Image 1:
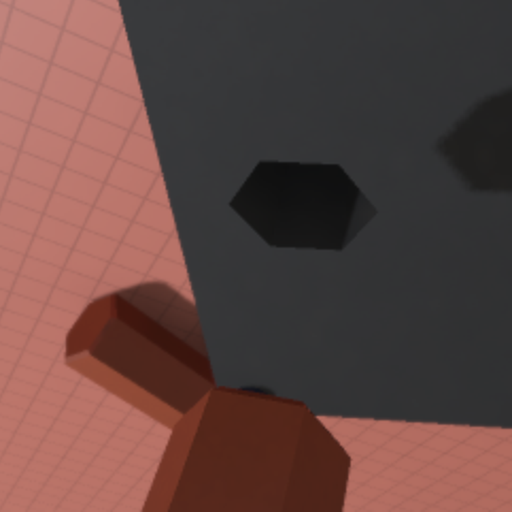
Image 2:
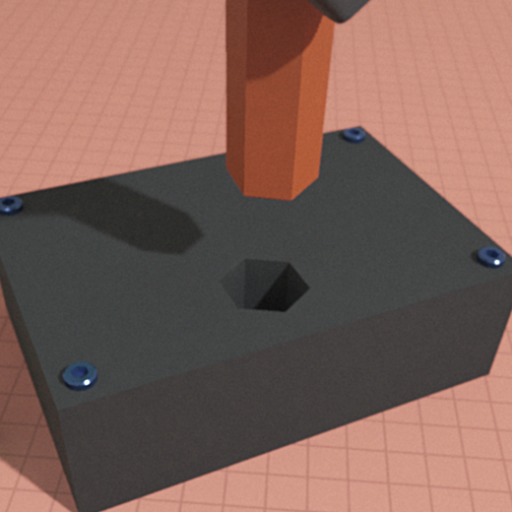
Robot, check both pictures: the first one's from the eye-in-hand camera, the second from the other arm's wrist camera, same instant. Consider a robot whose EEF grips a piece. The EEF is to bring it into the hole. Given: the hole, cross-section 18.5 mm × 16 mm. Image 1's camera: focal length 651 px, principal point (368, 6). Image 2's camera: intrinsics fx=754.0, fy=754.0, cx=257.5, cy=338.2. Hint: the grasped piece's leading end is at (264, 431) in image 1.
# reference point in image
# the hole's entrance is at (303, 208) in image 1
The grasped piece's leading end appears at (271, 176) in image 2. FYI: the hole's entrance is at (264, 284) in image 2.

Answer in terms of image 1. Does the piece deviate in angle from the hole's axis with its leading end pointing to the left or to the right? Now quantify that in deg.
right, 6 deg
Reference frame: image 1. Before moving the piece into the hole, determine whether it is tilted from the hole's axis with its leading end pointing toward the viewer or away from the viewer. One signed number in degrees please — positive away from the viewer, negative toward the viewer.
+2
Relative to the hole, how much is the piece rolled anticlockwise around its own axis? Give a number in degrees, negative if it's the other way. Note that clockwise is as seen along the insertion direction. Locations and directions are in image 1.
-2
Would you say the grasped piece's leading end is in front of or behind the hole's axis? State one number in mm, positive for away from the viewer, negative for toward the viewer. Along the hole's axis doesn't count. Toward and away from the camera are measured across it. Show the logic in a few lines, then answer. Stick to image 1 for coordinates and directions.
Image 1: leading end at (264, 431), hole at (303, 208)
Image 2: leading end at (271, 176), hole at (264, 284)
Let g be the gap along the axis, d the offset away from image 1's camera, and s the offset to the right in image 1
s ≈ 0.0 mm
In image 1 it looks 19.6 mm out along the axis: 0.79 g + 0.61 d = 19.6
In image 2 it looks 0.1 mm across the axis (right is positive): 0.95 d - 0.32 s = 0.1
Solving: g = 24.7 mm, d = 0.1 mm
Answer: +0.1
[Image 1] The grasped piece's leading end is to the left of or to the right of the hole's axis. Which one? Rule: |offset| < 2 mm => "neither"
neither
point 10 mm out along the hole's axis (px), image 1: (290, 282)
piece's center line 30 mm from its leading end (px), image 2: (280, 12)
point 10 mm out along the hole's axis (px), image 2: (267, 243)
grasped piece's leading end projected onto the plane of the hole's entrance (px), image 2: (265, 284)
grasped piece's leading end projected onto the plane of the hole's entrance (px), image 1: (303, 208)
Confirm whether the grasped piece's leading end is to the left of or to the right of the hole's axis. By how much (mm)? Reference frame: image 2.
right, 0.1 mm
